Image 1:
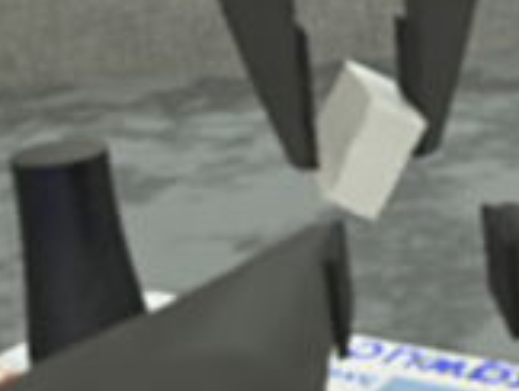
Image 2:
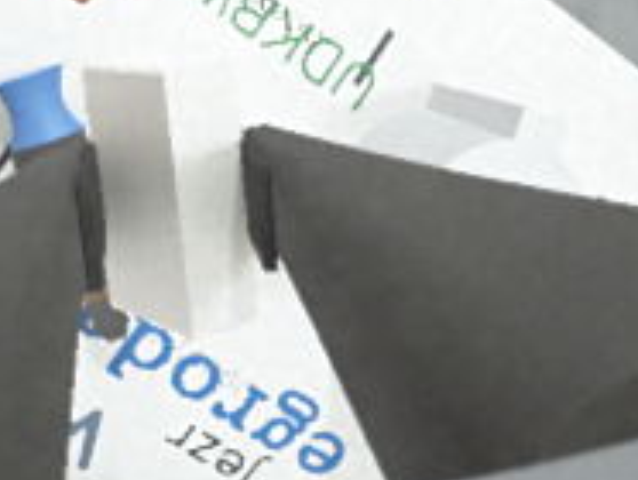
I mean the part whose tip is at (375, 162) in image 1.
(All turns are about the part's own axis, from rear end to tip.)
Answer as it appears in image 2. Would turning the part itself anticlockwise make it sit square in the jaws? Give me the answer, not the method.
no
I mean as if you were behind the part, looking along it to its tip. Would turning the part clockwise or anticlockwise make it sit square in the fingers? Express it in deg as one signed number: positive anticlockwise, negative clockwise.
-32
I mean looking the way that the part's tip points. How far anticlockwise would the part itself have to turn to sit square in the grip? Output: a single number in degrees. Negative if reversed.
-32
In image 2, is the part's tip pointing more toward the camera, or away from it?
away
